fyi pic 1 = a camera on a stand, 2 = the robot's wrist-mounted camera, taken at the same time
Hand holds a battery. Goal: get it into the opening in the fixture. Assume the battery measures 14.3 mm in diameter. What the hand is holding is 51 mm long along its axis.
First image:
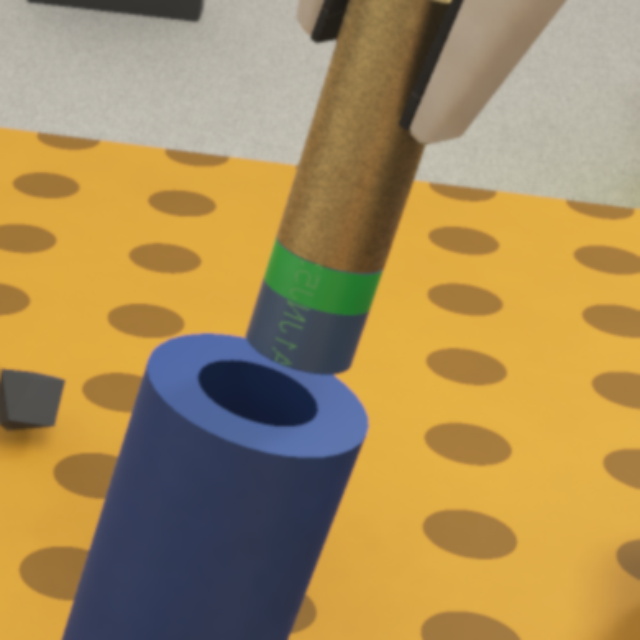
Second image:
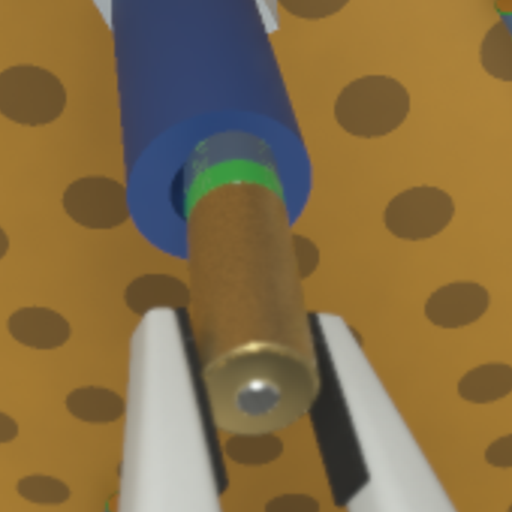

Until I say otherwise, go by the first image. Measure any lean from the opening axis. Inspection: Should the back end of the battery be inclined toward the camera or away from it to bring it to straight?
The back end should be inclined 5.1° toward the camera.

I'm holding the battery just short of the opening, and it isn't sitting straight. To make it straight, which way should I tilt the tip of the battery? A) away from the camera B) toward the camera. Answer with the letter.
A

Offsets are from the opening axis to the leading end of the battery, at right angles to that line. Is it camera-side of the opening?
No.

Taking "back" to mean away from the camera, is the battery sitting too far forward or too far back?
too far back

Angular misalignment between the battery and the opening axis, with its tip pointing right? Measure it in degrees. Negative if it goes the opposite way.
1.3
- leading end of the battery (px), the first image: [297, 351]
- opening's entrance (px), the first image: [257, 392]
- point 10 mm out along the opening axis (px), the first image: [280, 326]
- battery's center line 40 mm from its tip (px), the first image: [392, 61]
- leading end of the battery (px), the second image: [230, 171]
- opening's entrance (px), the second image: [220, 189]
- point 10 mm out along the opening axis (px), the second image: [227, 228]
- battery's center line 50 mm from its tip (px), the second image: [257, 393]
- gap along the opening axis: 4 mm
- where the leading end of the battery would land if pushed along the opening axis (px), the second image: [226, 154]
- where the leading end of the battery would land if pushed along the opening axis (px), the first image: [287, 380]

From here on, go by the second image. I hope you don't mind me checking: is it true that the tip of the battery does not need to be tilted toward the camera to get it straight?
No

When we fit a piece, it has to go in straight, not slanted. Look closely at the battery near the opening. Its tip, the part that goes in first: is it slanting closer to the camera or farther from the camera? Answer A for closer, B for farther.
B
